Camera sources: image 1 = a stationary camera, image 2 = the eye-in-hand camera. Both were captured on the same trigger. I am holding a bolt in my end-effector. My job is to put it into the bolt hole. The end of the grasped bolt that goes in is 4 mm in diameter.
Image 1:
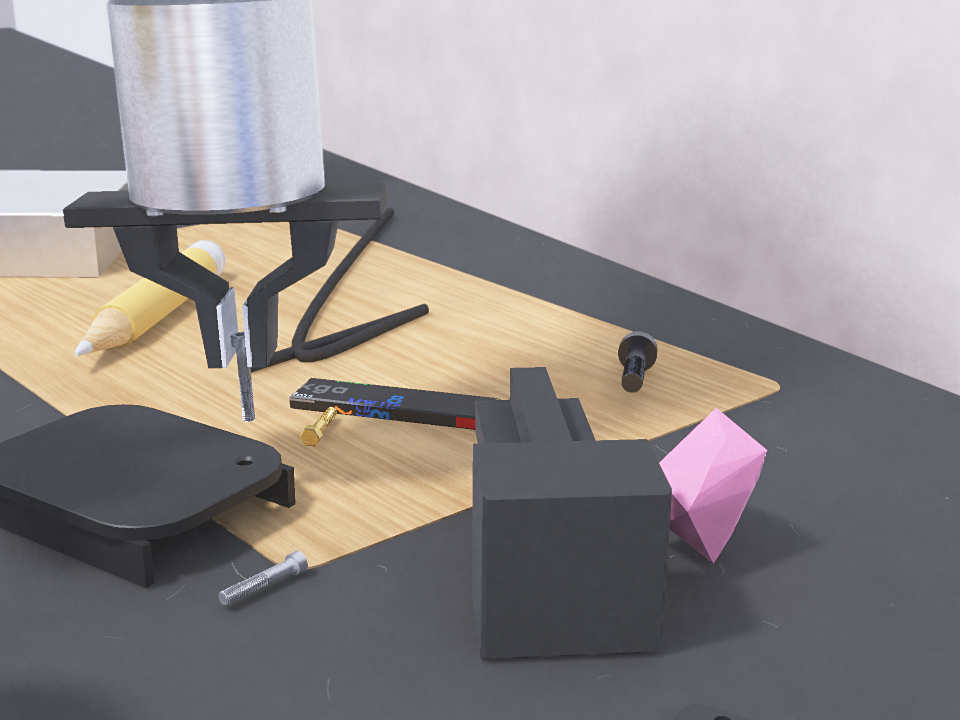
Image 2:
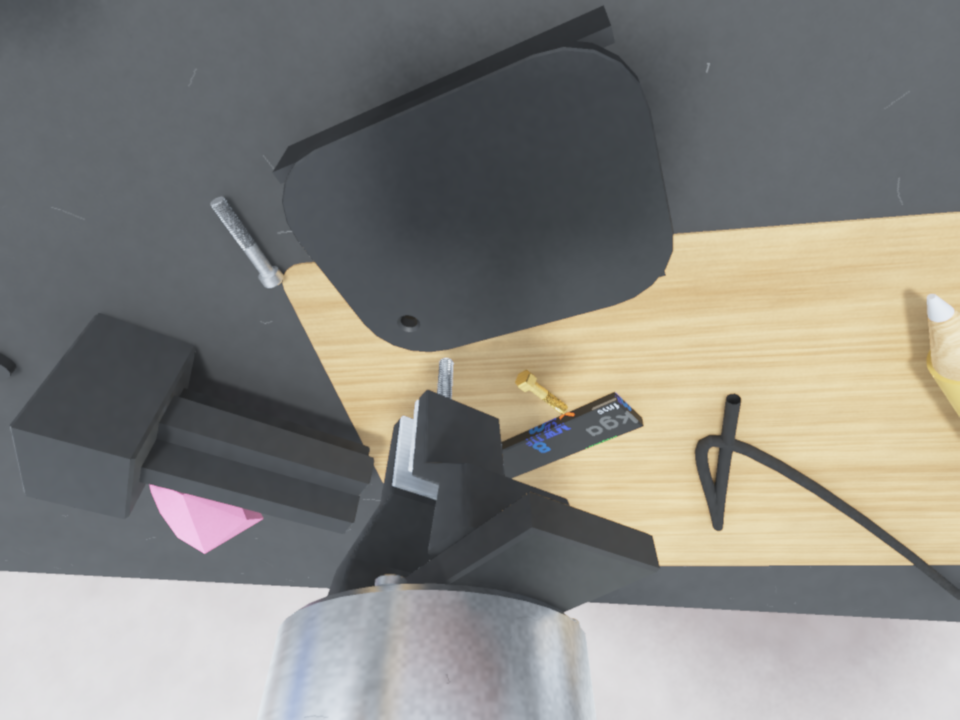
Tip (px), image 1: [248, 419]
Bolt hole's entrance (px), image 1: [244, 460]
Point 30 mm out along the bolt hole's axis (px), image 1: [239, 367]
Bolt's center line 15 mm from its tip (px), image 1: [244, 373]
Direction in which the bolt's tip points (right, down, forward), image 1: [0.03, 0.95, 0.32]
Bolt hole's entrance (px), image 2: [408, 323]
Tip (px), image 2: [446, 362]
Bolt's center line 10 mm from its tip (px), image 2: [444, 390]
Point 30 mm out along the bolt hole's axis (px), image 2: [391, 410]
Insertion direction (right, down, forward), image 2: [0.05, -0.74, 0.67]
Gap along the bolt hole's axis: 8 mm
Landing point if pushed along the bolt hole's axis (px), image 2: [448, 341]
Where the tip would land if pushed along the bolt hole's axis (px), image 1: [250, 443]
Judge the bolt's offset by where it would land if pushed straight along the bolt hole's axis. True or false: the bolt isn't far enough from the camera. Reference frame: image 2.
False
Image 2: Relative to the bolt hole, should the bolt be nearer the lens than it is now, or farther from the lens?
Nearer
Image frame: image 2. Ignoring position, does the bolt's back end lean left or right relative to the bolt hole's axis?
Right
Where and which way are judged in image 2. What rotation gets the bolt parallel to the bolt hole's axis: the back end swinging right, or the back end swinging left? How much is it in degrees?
3° left
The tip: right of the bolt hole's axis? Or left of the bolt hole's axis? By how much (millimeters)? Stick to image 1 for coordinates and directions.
2 mm right
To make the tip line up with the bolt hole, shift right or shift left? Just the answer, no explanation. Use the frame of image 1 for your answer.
Left
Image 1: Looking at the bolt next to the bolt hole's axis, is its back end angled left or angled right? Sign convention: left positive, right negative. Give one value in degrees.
2
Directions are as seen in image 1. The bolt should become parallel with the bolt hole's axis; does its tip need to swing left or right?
Left
